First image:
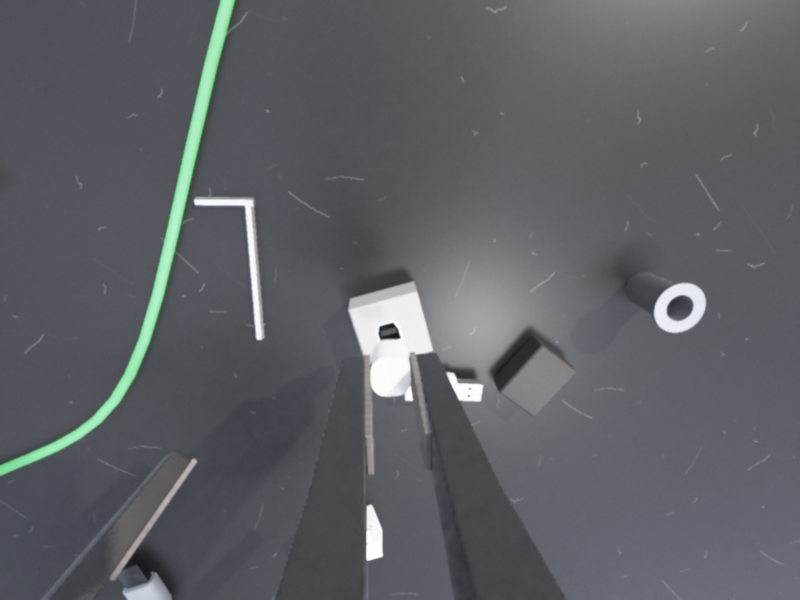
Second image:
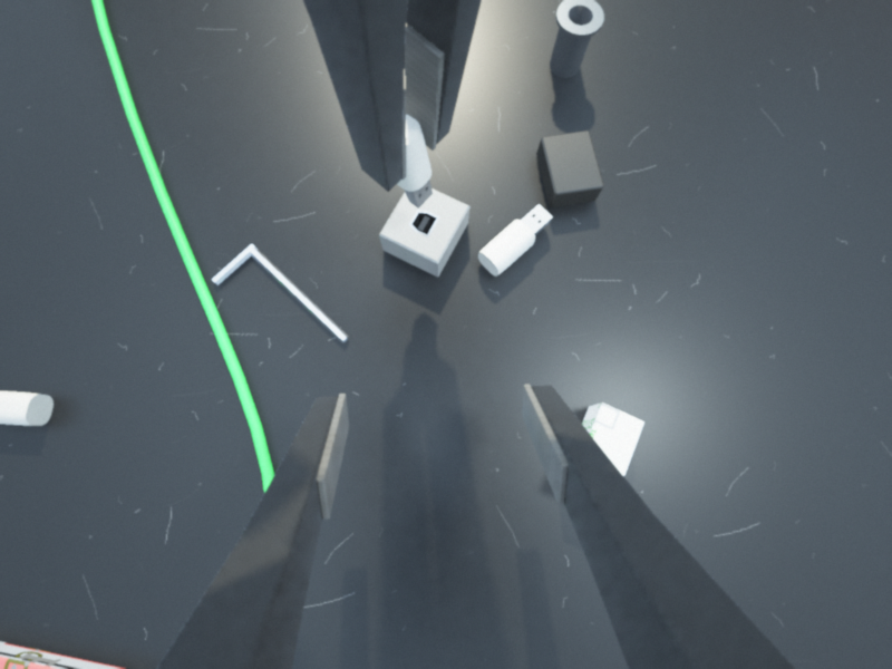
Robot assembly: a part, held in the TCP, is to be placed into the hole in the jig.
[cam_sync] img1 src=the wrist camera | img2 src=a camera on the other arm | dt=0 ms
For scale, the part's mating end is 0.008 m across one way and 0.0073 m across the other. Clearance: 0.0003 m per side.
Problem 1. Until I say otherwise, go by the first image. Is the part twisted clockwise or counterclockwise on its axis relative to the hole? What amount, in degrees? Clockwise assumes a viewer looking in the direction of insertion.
14° clockwise
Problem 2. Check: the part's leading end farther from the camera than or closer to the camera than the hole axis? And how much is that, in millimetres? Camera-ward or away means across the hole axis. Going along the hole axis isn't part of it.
1.4 mm closer
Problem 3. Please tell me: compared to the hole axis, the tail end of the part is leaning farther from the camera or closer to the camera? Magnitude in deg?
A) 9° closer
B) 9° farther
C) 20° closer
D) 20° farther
A
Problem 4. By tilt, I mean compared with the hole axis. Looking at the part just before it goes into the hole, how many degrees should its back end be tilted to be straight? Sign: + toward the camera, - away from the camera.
-9°
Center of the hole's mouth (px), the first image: (388,332)
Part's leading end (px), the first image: (389,348)
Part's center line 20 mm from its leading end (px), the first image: (390,364)
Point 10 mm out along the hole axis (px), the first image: (389,342)
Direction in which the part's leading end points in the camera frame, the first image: [-0.03, -0.15, 0.99]
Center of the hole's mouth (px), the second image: (423,222)
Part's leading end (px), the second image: (418,196)
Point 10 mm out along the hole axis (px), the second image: (422,210)
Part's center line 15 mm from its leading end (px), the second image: (410,170)
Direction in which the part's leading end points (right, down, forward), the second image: [0.13, 0.33, 0.94]
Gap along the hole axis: 19.0 mm
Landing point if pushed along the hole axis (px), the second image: (420,220)
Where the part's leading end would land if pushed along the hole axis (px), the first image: (388,329)
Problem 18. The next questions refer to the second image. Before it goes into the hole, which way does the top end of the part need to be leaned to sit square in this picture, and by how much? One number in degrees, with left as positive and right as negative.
-7°
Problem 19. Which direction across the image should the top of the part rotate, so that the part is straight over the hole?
Right
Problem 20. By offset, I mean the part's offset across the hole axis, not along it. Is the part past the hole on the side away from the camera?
Yes
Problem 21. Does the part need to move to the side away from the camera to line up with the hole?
No
